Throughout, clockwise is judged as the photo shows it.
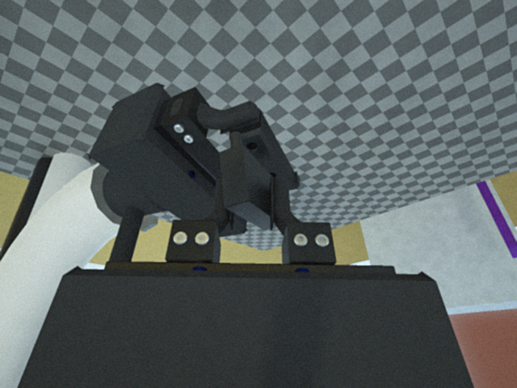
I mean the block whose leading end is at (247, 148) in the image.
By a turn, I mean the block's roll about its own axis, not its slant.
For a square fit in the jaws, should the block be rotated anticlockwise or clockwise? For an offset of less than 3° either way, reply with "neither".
Clockwise

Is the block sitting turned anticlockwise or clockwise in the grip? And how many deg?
25° anticlockwise
